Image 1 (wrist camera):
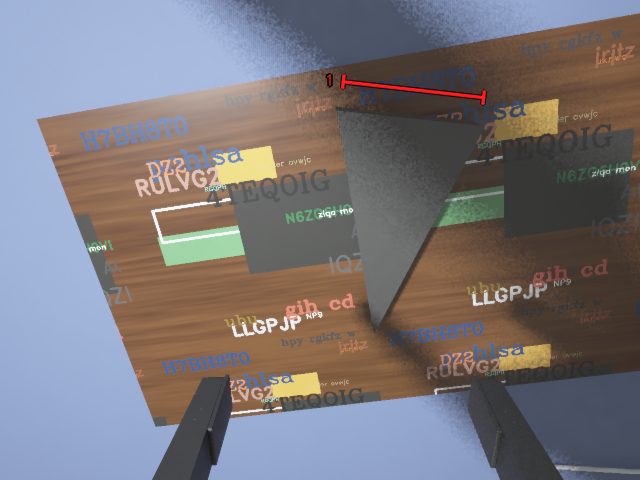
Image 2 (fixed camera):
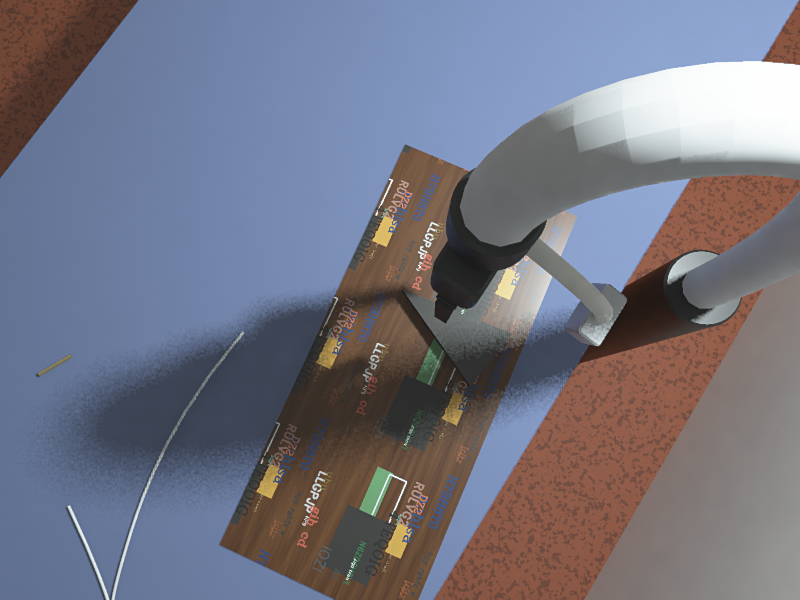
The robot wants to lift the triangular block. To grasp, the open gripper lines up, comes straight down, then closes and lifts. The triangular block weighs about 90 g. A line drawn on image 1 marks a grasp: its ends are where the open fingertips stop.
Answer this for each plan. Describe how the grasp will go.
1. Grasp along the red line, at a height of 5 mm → The fingers miss it, and close on air.
